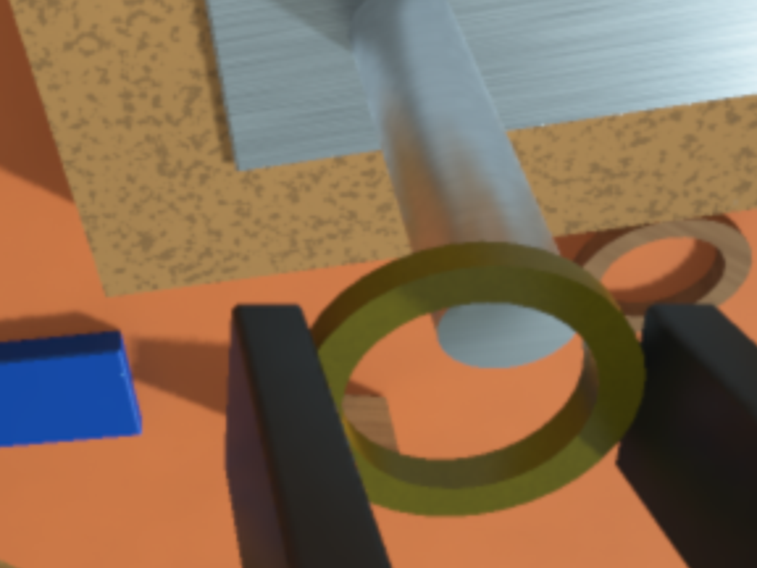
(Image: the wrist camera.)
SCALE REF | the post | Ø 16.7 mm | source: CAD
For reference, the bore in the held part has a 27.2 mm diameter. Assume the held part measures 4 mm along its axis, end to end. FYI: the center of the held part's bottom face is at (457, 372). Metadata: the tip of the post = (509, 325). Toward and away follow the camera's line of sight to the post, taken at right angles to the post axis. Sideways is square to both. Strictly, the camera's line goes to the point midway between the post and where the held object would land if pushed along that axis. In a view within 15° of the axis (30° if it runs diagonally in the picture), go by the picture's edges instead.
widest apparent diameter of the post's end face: 148 px
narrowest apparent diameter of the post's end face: 87 px
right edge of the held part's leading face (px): (625, 324)
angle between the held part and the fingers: 9.8 deg
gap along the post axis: 7.4 mm
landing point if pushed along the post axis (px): (441, 320)
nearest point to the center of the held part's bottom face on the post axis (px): (528, 377)
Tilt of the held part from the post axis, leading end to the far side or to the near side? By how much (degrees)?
far side, 9.8 deg
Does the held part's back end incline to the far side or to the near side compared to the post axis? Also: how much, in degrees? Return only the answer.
near side, 9.8 deg
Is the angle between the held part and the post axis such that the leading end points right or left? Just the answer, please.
left
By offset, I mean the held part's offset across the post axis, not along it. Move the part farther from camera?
Yes
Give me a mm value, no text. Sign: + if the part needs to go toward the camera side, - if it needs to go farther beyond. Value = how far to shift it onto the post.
-4.0
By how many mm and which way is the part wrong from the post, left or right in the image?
7.1 mm left
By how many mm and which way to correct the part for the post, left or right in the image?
7.1 mm right
